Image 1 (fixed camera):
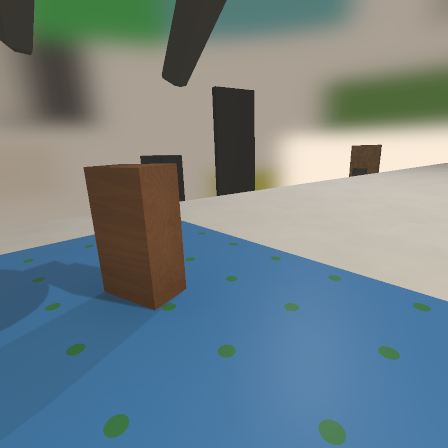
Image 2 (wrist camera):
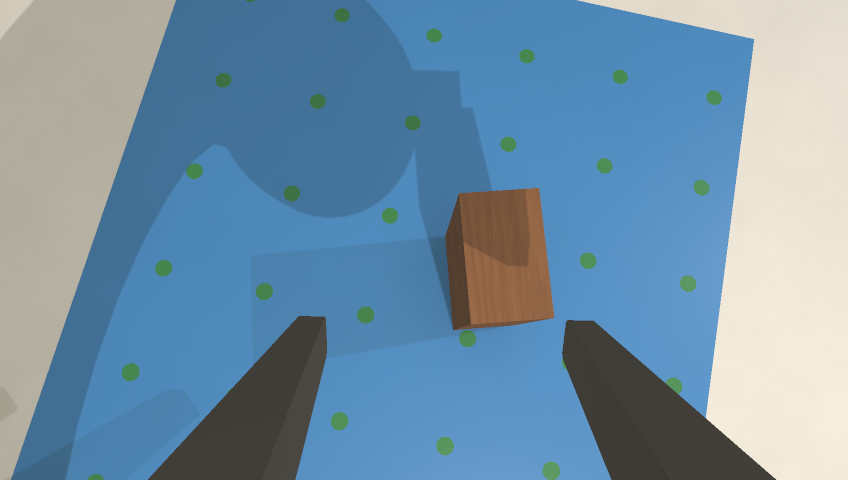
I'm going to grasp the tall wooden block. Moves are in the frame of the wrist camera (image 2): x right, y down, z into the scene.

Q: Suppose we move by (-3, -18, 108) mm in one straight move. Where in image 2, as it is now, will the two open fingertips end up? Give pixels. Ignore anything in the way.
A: (359, 258) and (501, 261)

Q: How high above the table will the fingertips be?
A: 28 mm

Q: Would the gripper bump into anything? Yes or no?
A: Yes

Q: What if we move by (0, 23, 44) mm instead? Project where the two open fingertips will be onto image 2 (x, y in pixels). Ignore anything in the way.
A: (347, 377) and (534, 379)

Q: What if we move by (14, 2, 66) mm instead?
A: (388, 310) and (556, 313)

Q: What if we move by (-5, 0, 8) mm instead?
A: (314, 329) and (540, 333)
